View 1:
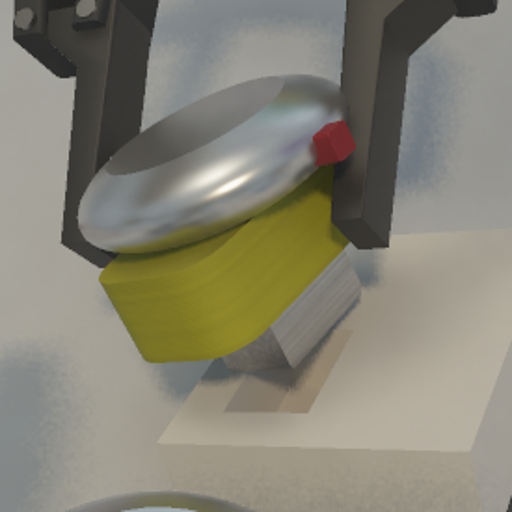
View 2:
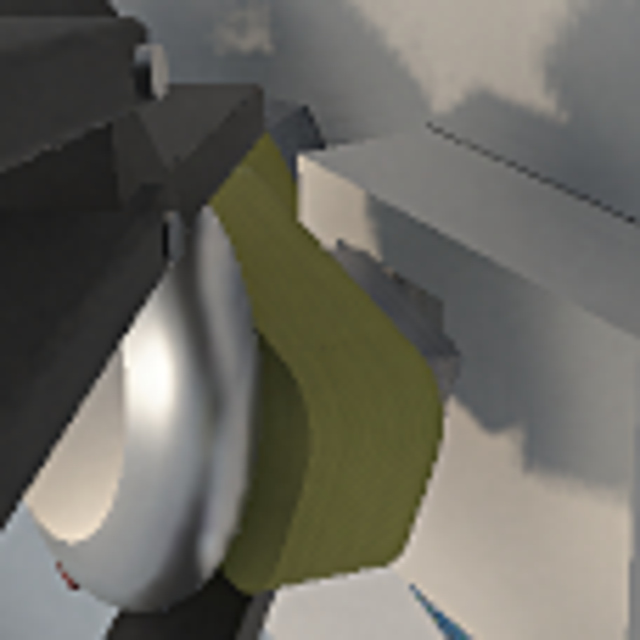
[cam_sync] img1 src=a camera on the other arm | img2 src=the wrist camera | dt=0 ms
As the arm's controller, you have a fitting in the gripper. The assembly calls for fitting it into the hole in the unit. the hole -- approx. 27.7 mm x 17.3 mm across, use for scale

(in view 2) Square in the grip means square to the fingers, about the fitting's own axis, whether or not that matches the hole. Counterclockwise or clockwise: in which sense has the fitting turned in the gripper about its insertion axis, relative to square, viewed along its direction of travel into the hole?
Clockwise
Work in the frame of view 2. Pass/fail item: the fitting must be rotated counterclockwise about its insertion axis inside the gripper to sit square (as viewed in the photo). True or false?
True
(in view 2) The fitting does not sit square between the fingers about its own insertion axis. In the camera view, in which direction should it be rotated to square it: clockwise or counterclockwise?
Counterclockwise
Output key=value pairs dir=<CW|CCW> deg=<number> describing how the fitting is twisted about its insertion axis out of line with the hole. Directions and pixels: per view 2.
dir=CW deg=13
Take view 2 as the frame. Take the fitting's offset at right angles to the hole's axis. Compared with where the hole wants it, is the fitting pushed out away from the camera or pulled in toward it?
Pulled in
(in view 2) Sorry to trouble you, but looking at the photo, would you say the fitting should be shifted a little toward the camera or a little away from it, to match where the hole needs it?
away
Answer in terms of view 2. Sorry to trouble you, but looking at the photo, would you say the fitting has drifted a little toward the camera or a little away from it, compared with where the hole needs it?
toward
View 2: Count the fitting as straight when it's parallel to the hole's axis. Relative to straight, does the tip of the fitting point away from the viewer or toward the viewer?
away
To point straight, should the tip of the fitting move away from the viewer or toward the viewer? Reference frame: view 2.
toward
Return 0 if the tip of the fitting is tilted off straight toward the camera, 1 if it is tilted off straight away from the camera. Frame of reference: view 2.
1
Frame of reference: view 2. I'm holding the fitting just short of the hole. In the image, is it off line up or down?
down
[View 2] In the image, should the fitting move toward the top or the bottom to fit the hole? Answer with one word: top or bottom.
top
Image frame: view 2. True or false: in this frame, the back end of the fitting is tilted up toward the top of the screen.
True
